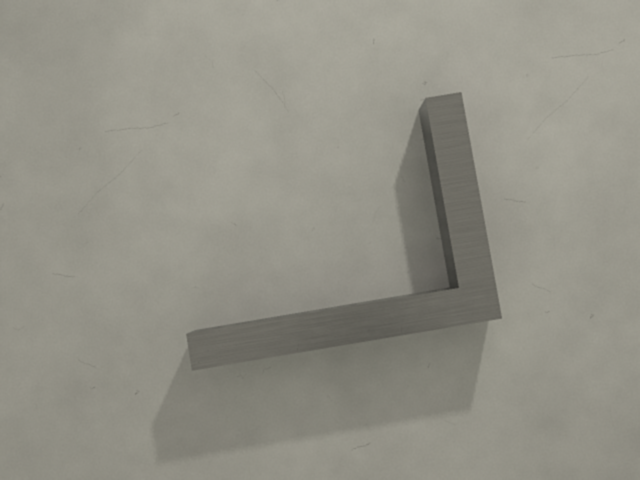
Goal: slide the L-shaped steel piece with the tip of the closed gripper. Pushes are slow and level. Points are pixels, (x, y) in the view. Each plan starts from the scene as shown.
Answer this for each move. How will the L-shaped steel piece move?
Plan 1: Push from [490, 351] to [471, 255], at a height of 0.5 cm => It slides, and turns counterclockwise by about 20° (seen from above).
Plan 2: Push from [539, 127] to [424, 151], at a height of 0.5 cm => It slides, and turns counterclockwise by about 15° (seen from above).
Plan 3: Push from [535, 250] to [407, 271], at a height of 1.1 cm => It slides along with almost no turn.
